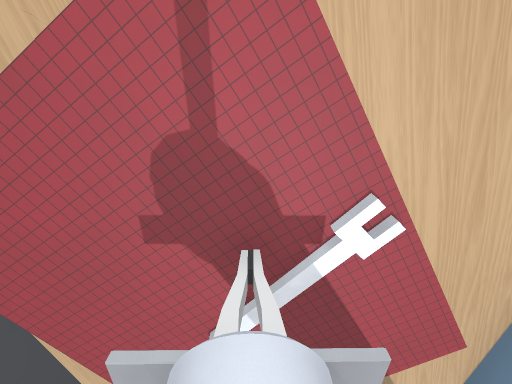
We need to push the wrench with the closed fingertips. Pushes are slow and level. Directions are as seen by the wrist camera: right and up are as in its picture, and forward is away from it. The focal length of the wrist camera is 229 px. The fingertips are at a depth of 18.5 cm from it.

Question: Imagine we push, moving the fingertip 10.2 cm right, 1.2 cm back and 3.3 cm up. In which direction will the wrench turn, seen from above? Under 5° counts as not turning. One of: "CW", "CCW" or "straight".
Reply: CW

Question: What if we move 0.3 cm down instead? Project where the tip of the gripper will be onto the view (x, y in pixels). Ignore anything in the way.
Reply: (250, 261)
